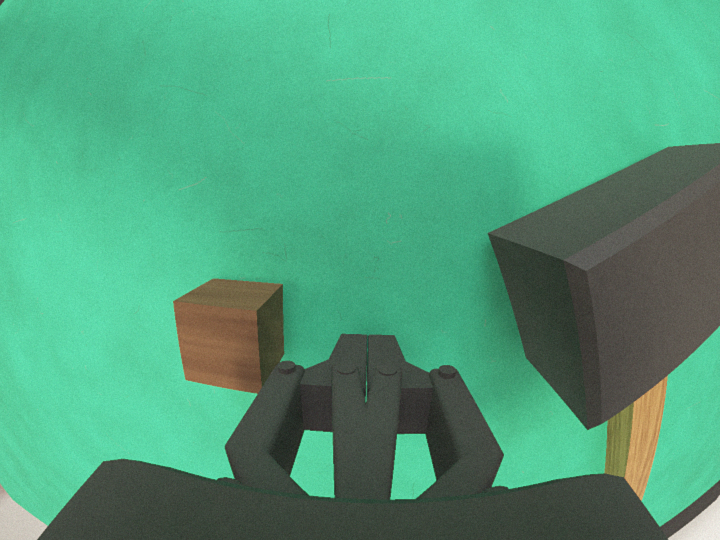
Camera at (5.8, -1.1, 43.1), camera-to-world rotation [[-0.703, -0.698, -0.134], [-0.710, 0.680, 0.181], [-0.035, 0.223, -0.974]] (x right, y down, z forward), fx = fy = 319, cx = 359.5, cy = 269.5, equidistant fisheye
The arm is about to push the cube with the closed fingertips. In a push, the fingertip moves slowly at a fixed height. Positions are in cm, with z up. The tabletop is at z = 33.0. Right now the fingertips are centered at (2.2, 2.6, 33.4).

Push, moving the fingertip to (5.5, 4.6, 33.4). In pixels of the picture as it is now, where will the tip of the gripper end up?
(259, 325)

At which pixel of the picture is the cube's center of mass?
(233, 331)

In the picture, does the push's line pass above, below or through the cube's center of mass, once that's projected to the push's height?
Through it

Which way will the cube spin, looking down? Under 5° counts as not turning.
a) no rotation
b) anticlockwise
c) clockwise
a
